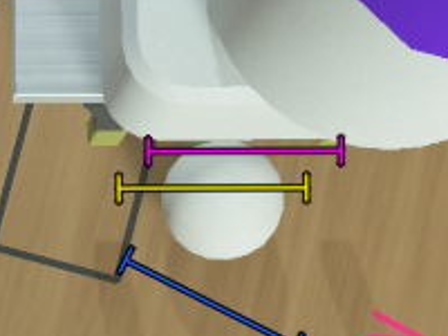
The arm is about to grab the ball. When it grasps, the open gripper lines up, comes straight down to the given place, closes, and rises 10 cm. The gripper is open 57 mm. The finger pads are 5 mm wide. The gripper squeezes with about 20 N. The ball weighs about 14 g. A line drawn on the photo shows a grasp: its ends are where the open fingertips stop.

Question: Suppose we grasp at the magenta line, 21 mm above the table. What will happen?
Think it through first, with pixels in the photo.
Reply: Open fingertips: (148, 151) and (341, 150)
Way in: clear.
The fingers overlap it by 9 mm from their tips.
They meet a corner or a slope.
That's too steep for friction to hold.
Answer: It slips out as the fingers close.
